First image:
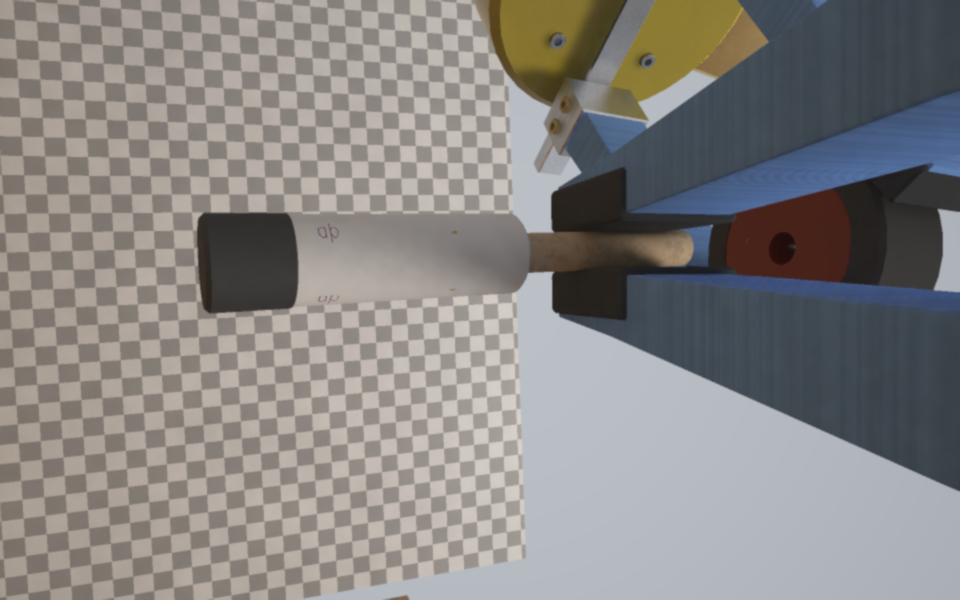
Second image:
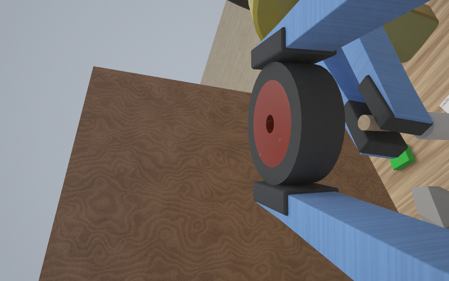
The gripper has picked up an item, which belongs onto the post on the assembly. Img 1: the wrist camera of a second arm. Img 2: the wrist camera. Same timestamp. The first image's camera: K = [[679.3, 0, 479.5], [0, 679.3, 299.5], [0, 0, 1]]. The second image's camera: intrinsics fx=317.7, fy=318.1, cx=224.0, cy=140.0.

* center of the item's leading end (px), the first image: (781, 248)
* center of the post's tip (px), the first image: (680, 247)
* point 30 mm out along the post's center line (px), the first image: (798, 244)
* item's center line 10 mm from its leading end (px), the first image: (818, 251)
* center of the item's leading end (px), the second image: (308, 124)
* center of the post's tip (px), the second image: (363, 122)
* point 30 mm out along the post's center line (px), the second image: (301, 119)
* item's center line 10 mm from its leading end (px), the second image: (283, 124)
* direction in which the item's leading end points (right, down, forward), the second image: [0.96, -0.01, 0.29]
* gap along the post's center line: 0.0271 m
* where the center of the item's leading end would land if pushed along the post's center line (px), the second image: (364, 126)
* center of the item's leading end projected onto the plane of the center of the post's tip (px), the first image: (675, 252)
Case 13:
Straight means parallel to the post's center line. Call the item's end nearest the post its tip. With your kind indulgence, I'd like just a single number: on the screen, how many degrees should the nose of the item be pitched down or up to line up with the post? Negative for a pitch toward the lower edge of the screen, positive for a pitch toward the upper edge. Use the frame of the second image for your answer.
-2°
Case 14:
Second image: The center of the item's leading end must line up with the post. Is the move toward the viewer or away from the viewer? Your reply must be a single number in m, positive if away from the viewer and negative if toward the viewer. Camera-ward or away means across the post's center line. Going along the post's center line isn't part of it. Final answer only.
0.0005
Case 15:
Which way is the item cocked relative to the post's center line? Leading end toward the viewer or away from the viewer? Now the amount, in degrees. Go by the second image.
6° toward
